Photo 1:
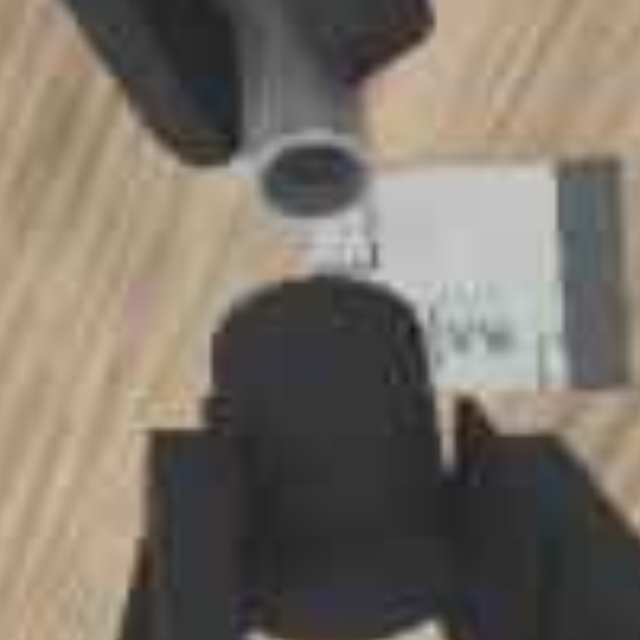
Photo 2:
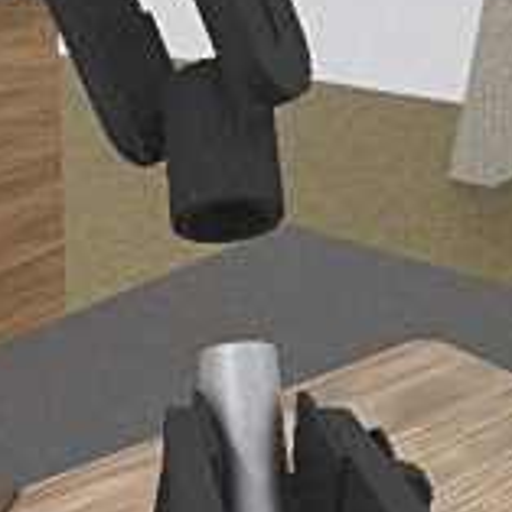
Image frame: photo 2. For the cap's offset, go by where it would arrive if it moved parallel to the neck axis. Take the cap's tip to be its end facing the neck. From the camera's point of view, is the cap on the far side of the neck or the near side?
The near side
